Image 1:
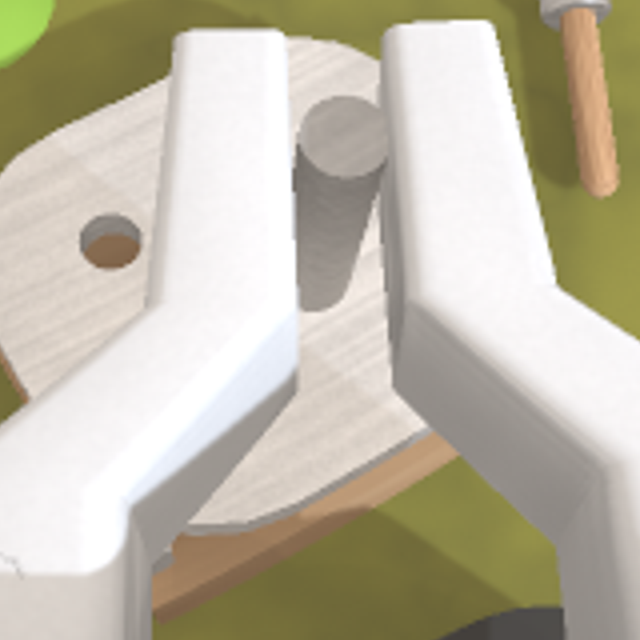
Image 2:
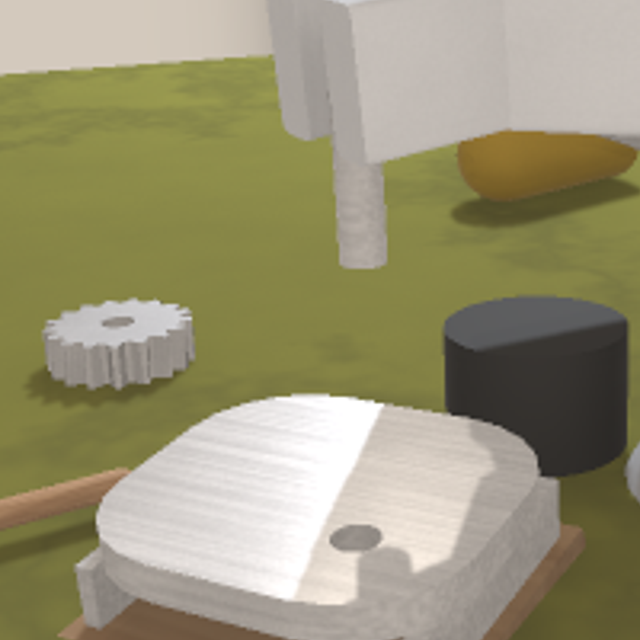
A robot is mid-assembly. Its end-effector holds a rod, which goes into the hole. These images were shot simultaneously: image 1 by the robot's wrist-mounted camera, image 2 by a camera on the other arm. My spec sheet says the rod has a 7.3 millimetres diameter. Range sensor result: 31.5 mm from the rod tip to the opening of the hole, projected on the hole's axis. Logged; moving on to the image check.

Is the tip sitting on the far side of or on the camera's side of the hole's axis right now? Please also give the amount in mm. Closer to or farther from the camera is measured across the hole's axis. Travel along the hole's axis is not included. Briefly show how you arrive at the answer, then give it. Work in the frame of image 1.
Image 1: tip at x=312, y=278, hole at x=110, y=241
Image 2: tip at x=363, y=261, hole at x=356, y=538
Let g be the gap along the axis, d the offset away from image 1's camera, and s the offset to the right in image 1
s ≈ 21.4 mm
In image 1 it looks -7.1 mm out along the axis: 0.39 g + 0.91 d - 0.13 s = -7.1
In image 2 it looks 41.2 mm out along the axis: 0.86 g - 0.26 d + 0.45 s = 41.2
Solving: g = 31.2 mm, d = -18.1 mm
Answer: Camera's side, 18.1 mm
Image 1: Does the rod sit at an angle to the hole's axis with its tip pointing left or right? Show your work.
Tip at x=312, y=278
30 mm back along its center line: x=339, y=164
If it were straight, that would be at x=326, y=150
The difference has a component of 10.9 px right
At about 12.24 px/mm, that's 10.9 / 12.24 = 0.9 mm
Its back end leans asin(0.9 / 30) = 2° that way, so its tip points left
Answer: Left
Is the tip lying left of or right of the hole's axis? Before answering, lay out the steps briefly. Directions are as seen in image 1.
Tip at x=312, y=278, hole at x=110, y=241
Gap along the axis ≈ 31.5 mm
Pushed straight in, it lands at x=301, y=371
Its miss has a component of 183.0 px right
Scale that way ≈ 8.55 px/mm
Offset = 183.0 / 8.55 = 21.4 mm
Answer: Right
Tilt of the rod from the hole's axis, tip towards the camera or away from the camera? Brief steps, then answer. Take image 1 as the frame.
If it were straight, the rod would be seen about 21° from end-on
It's seen about 19° from end-on
Its back end leans 21 - 19 = 2° towards the camera, so its tip points away from the camera
Answer: Away
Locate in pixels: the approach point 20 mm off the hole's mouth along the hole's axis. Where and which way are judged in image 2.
x=343, y=412
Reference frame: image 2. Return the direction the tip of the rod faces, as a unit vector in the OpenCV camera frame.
[0.05, 0.94, 0.34]
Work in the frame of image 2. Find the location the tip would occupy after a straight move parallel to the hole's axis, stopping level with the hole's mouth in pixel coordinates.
x=379, y=445
